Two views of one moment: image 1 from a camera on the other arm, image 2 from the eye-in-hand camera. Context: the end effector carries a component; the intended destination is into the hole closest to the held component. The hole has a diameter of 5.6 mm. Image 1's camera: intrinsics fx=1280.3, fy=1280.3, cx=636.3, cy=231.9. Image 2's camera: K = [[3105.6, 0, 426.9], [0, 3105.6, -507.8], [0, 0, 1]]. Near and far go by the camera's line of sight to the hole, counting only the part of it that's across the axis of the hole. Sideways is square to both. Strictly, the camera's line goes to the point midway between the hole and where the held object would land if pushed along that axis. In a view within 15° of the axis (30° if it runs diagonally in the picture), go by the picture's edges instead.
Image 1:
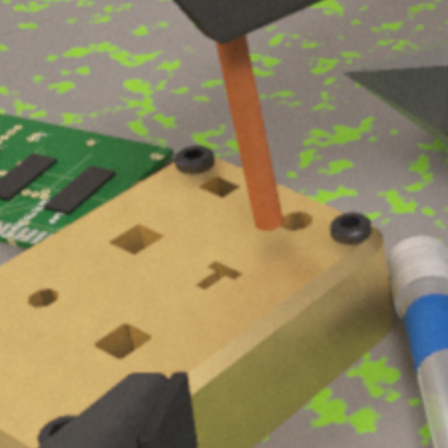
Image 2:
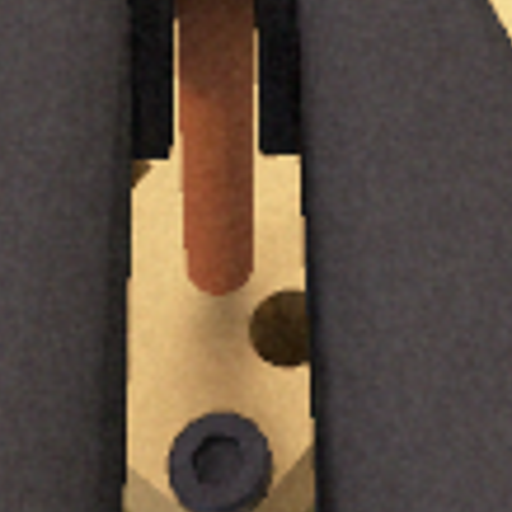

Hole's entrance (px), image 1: [296, 221]
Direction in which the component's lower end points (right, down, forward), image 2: [-0.04, 0.62, 0.78]
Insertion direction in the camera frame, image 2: [0.09, 0.58, 0.81]
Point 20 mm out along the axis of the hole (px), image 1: [279, 121]
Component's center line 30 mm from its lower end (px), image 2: [215, 52]
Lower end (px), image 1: [269, 225]
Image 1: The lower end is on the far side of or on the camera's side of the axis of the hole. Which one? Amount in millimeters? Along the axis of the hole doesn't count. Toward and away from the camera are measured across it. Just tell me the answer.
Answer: Camera's side, 4 mm
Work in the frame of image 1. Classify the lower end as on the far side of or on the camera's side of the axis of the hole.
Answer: Camera's side
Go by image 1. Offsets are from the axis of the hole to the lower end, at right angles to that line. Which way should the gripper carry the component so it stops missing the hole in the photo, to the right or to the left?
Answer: It should carry it to the right.
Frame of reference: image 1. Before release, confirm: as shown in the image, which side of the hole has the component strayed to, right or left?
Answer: Left
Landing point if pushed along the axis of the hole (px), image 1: [272, 238]
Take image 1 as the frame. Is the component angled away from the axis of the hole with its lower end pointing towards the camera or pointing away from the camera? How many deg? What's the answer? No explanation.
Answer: Towards, 8 deg
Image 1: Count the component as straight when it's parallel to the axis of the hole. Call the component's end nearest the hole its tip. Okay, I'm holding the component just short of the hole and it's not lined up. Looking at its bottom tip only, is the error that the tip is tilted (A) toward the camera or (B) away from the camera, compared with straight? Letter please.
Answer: A
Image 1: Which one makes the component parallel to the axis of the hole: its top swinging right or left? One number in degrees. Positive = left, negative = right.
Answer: -1
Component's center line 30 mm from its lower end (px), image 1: [234, 56]
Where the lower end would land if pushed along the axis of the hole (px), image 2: [225, 279]
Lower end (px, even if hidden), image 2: [219, 265]
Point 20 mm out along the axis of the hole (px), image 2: [249, 210]
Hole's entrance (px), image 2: [289, 328]
